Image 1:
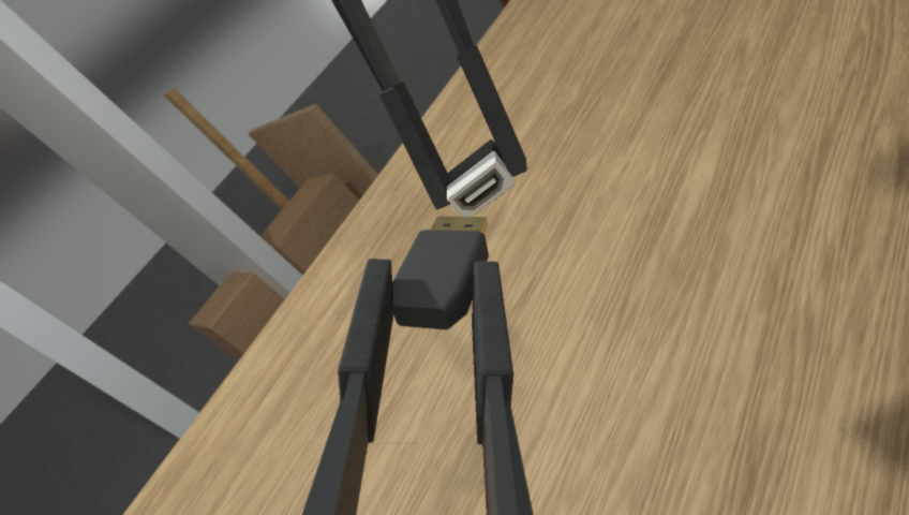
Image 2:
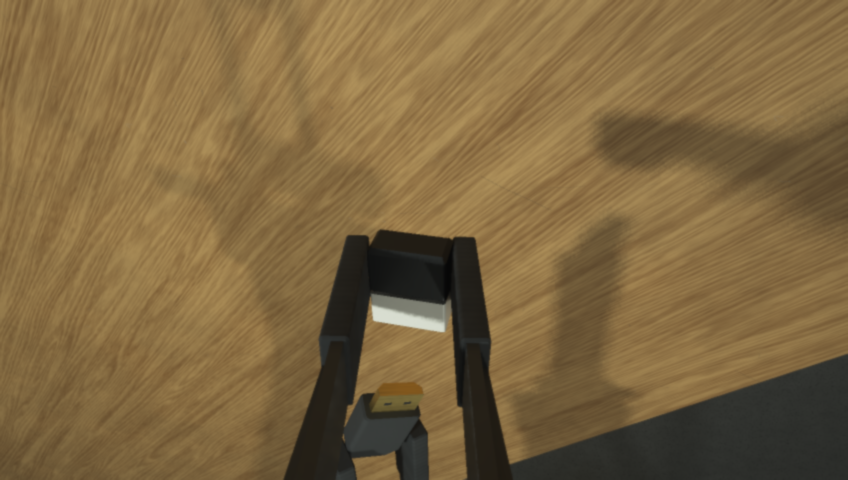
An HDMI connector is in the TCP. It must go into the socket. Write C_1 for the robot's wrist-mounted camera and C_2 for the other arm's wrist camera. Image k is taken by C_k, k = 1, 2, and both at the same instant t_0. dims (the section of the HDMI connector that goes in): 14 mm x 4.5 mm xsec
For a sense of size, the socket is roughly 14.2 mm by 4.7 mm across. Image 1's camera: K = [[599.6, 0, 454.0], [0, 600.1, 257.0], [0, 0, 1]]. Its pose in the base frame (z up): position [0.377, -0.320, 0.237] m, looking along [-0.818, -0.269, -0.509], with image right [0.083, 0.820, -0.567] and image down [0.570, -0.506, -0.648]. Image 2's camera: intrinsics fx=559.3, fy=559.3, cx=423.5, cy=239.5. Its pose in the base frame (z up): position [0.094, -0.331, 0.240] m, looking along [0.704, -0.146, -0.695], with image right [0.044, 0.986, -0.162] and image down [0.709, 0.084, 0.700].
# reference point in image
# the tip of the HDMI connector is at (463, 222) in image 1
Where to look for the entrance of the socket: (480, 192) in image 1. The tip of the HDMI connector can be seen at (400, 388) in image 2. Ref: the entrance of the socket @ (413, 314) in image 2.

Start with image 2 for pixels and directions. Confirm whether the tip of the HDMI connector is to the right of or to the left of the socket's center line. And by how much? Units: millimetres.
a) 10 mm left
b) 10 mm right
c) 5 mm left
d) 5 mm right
c
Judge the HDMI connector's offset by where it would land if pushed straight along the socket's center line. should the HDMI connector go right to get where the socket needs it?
yes
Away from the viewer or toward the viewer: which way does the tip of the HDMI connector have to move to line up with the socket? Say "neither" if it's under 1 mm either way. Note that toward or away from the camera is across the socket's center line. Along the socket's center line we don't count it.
Away
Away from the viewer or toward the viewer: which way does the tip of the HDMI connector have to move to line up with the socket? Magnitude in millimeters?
4 mm away
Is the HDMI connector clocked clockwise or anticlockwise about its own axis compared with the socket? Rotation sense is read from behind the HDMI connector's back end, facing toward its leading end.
Clockwise
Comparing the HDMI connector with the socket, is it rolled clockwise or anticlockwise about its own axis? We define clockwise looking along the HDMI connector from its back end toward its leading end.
Clockwise
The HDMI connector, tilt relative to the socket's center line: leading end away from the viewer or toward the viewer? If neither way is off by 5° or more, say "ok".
Toward
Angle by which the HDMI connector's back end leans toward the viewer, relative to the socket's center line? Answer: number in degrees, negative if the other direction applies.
-6.8
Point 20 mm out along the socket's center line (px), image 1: (483, 218)
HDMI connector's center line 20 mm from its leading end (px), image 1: (441, 271)
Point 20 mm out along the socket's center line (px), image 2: (415, 364)
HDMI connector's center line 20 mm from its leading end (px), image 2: (380, 423)
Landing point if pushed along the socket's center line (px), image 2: (396, 324)
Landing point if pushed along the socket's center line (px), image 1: (462, 187)
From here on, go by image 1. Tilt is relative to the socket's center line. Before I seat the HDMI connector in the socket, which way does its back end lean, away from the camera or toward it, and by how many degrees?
Away from the camera, by 12.6 degrees.
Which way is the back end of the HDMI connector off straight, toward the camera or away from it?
Away from the camera, by 12.6°.
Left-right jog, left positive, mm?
-6 mm
